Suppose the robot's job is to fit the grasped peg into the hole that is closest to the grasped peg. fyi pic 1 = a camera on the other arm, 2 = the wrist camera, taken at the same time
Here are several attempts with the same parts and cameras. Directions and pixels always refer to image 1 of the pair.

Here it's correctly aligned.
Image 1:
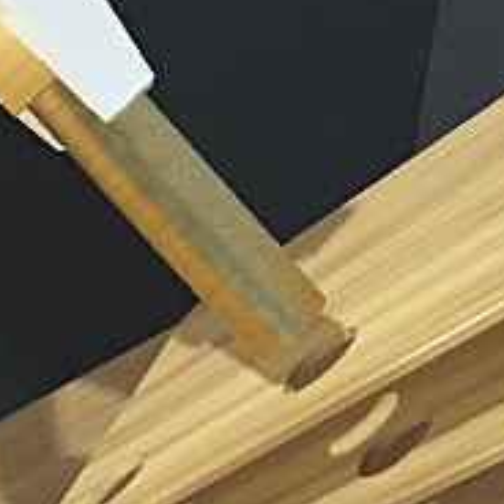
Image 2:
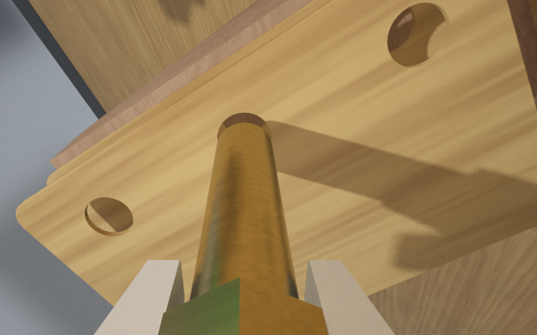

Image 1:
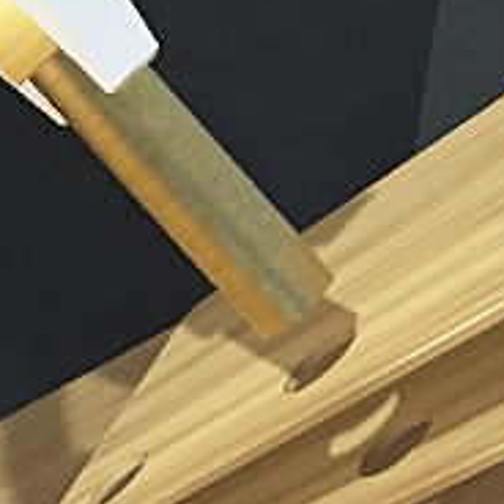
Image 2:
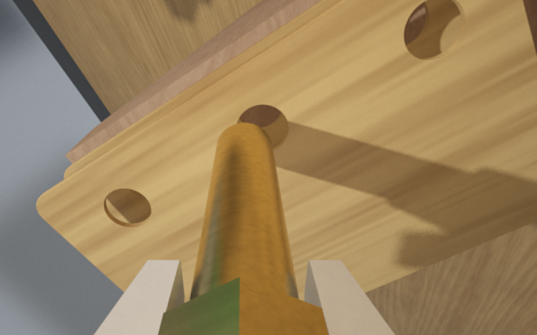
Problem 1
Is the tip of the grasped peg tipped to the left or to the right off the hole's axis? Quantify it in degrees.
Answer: 0°

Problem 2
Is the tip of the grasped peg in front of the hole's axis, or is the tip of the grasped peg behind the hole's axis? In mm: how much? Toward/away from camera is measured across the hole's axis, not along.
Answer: In front, 4.3 mm

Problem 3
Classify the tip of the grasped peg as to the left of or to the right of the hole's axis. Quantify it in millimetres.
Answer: Right, 3.1 mm
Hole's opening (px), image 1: (319, 360)
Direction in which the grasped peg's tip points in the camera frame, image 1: [0.68, 0.71, 0.20]

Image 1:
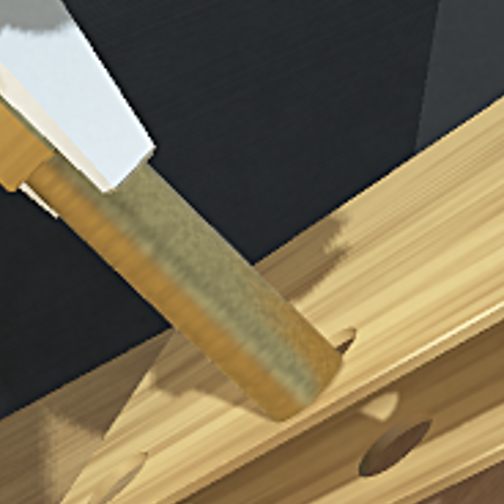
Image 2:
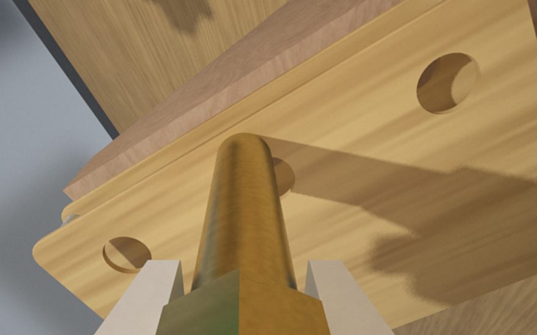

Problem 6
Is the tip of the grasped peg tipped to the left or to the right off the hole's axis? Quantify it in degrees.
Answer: Right, 3°

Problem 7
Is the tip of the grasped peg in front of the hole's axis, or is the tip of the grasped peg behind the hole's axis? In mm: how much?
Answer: In front, 8.8 mm

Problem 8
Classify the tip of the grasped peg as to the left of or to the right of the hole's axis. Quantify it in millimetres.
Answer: Left, 4.3 mm
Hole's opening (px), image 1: (319, 360)
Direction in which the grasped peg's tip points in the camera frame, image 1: [0.72, 0.66, 0.21]

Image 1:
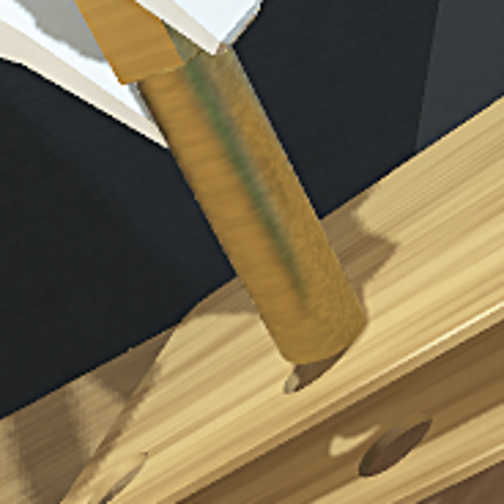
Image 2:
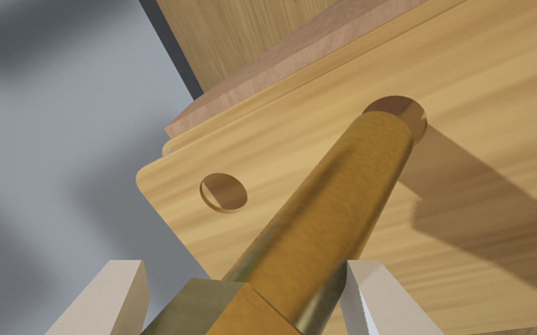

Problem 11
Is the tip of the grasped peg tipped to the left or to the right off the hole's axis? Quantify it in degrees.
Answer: Left, 12°

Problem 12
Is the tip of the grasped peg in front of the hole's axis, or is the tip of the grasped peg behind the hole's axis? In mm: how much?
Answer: In front, 1.6 mm

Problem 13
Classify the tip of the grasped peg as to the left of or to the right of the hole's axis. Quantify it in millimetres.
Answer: Right, 3.2 mm
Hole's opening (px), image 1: (319, 360)
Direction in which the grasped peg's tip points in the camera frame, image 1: [0.47, 0.74, 0.49]
